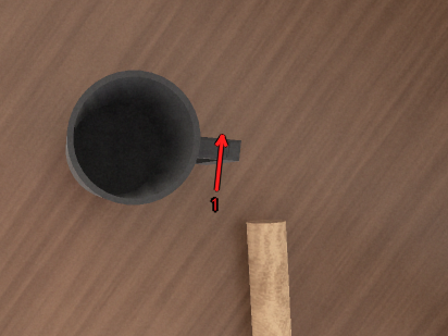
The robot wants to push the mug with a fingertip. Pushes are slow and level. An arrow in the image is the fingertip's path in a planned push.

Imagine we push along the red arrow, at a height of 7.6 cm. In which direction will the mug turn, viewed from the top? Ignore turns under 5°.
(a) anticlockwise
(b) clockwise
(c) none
a

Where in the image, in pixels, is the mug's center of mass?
(131, 146)

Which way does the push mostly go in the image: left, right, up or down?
up
